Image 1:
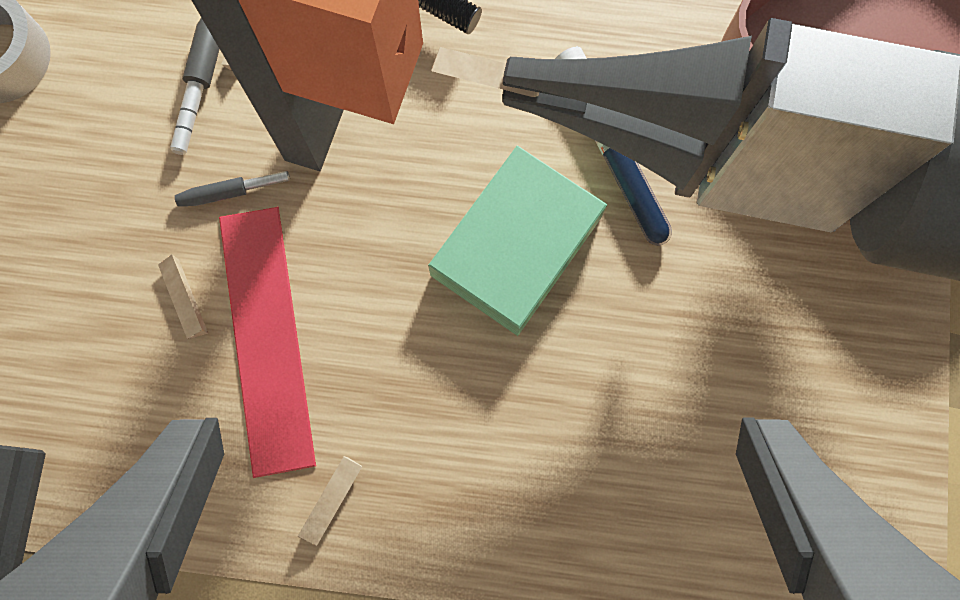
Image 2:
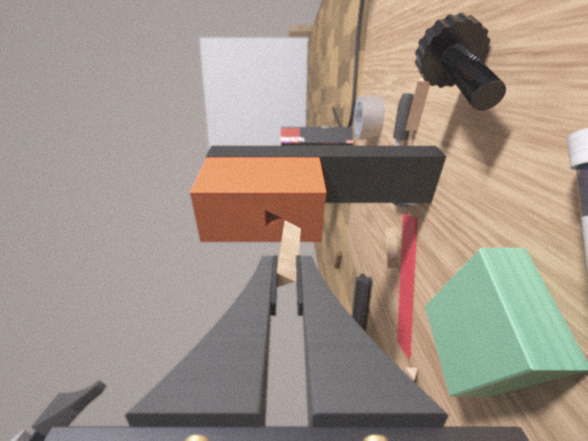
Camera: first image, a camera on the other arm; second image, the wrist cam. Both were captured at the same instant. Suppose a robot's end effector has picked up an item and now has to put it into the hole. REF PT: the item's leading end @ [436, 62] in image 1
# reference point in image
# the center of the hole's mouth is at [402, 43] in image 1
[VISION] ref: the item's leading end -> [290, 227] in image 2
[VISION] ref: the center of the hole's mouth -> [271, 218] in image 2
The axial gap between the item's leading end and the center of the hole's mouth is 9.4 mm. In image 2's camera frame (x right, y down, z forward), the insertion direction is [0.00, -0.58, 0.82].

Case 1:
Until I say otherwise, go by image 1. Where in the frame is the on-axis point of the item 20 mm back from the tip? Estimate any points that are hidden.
[499, 78]
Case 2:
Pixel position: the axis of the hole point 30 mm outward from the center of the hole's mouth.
[500, 72]
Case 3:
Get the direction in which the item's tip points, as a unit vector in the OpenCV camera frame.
[-0.95, -0.28, 0.15]
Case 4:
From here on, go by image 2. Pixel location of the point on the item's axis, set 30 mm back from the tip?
[283, 276]
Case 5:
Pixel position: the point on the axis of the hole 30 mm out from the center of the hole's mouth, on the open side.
[268, 262]
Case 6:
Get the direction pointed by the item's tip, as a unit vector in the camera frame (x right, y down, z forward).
[0.09, -0.58, 0.81]
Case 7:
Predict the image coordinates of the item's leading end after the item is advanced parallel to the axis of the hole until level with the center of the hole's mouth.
[289, 215]
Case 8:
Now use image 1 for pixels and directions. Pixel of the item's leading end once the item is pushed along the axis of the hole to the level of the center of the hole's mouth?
[406, 54]
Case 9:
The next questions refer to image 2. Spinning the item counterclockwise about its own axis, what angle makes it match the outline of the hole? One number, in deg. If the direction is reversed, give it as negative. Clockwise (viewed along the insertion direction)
0
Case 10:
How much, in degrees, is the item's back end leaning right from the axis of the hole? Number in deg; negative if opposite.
-5
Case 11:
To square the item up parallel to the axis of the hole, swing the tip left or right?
left
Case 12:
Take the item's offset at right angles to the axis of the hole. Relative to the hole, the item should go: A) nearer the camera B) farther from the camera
B
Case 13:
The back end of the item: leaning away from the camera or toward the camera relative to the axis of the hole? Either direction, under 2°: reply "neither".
neither
